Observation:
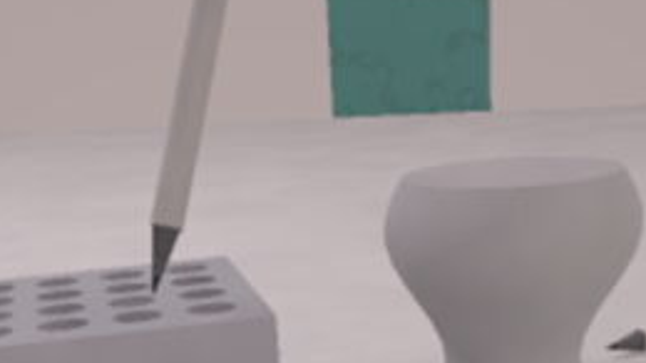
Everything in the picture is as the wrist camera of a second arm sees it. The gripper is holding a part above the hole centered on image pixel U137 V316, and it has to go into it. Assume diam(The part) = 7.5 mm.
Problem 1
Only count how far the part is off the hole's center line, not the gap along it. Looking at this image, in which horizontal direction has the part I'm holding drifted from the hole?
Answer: To the right.
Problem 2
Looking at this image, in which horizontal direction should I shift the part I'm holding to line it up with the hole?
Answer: To the left.
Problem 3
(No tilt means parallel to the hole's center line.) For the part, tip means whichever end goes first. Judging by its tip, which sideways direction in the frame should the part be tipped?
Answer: Right
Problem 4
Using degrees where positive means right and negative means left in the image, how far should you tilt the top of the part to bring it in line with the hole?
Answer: -17°
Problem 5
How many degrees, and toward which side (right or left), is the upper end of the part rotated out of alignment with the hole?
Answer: 17° to the right
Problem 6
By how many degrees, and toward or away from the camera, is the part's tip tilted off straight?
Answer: 17 degrees, toward the camera.
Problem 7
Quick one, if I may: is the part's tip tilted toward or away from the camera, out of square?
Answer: Toward
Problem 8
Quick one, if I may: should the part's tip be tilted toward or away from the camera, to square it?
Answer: Away
